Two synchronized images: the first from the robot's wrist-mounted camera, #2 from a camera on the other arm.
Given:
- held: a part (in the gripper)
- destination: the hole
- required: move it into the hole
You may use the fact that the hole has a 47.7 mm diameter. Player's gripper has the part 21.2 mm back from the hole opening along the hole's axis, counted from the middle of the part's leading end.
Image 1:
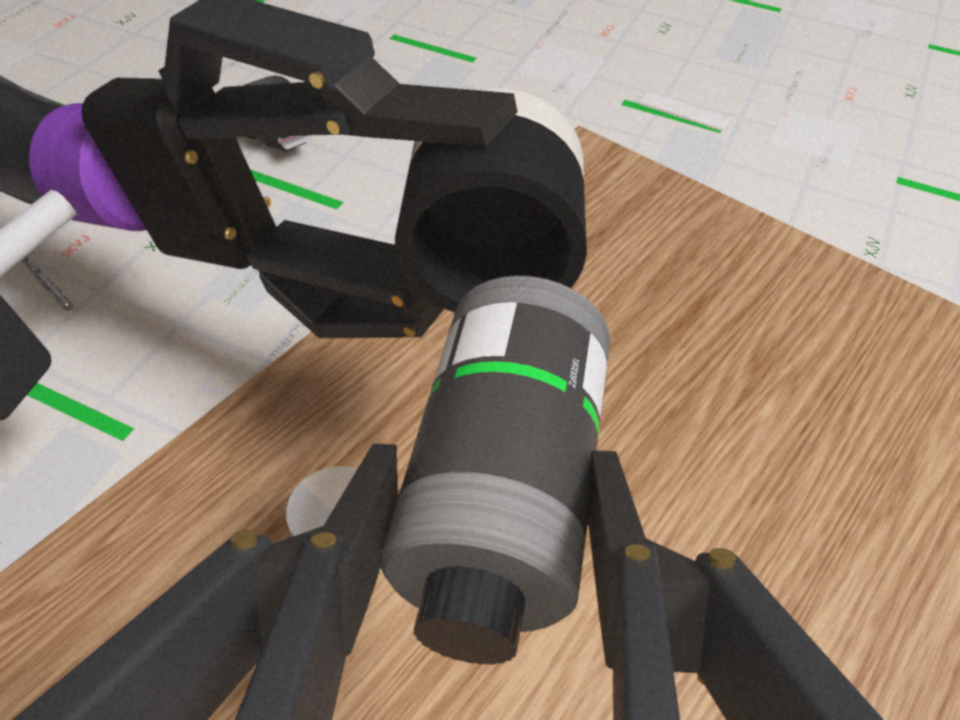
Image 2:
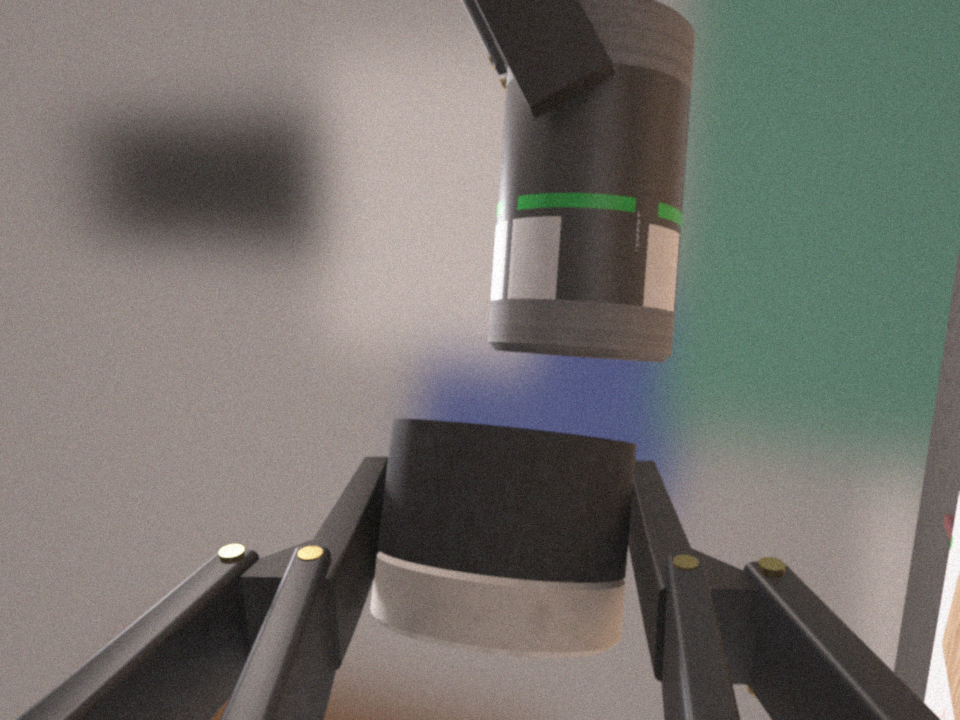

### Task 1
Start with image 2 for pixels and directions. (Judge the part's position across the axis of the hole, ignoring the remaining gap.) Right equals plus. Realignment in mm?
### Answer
-14 mm
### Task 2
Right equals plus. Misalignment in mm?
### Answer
14 mm
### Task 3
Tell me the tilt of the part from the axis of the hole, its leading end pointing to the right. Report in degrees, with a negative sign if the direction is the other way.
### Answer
1
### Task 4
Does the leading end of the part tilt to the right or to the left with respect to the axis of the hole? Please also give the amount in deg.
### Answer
Right, 1°
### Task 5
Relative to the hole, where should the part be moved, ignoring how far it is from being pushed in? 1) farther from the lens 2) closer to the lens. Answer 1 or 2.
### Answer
2
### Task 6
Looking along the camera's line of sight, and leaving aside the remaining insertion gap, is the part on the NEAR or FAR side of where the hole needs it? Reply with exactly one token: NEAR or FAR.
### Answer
FAR
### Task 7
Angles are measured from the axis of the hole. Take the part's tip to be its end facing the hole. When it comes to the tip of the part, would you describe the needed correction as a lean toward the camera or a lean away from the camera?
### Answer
Toward
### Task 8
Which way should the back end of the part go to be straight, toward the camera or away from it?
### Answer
Away from the camera, by 8°.
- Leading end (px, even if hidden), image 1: (531,330)
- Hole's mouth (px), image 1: (490,252)
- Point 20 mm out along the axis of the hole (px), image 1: (486,298)
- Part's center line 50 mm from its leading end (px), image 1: (501,472)
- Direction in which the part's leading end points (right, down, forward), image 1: [0.19, -0.74, 0.65]
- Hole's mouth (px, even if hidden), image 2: (513,432)
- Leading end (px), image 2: (577,356)
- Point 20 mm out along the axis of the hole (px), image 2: (522,350)
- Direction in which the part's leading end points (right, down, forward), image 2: [-0.07, 1.00, 0.01]
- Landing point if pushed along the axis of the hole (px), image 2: (570,440)
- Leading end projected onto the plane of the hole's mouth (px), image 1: (532,281)
